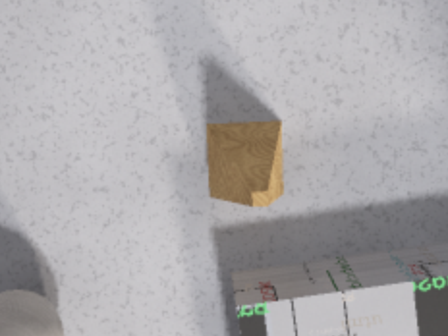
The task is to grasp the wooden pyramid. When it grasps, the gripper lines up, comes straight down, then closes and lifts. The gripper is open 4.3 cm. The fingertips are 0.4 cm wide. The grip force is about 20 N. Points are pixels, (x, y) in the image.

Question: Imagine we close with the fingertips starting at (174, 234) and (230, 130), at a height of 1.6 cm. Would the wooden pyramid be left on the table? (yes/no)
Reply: yes
